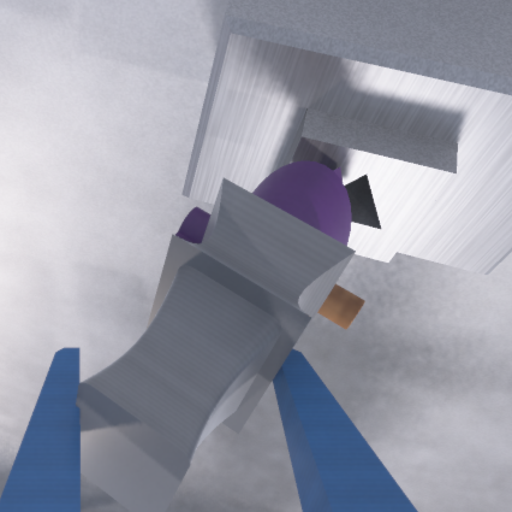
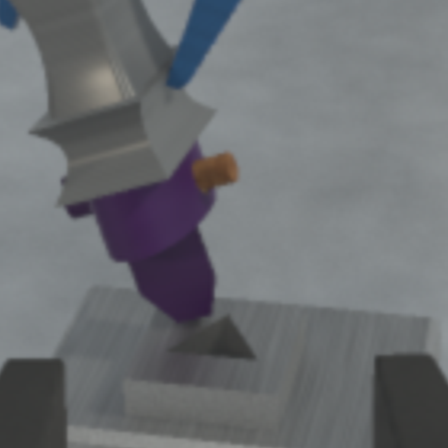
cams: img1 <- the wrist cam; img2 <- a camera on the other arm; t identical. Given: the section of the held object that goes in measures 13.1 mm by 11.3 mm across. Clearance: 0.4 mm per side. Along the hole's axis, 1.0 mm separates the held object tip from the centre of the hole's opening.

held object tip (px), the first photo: (332, 181)
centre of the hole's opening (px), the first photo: (348, 204)
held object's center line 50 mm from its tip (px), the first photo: (167, 399)
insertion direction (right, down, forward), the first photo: [0.30, -0.82, 0.49]
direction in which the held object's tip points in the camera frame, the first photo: [0.61, -0.62, 0.50]
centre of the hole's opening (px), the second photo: (217, 341)
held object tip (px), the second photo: (197, 314)
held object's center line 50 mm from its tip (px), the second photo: (90, 22)
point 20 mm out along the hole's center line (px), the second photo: (215, 227)
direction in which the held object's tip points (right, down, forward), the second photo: [0.33, 0.92, 0.20]
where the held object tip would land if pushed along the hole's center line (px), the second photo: (197, 320)
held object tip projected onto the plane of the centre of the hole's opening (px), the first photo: (333, 177)
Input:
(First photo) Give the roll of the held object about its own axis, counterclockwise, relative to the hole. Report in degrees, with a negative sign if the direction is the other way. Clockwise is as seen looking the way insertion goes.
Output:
0
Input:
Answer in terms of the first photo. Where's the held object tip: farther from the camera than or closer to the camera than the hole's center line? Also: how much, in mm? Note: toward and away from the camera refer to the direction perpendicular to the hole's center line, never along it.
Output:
closer, 6.6 mm
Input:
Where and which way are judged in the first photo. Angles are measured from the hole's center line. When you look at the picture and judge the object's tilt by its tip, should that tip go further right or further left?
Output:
The tip should go further left.
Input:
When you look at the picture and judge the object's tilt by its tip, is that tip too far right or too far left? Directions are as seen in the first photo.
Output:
The tip is too far right.
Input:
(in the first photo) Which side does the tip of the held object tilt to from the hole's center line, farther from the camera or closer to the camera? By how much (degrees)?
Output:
farther, 11°
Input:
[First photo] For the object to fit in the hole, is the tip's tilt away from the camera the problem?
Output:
Yes
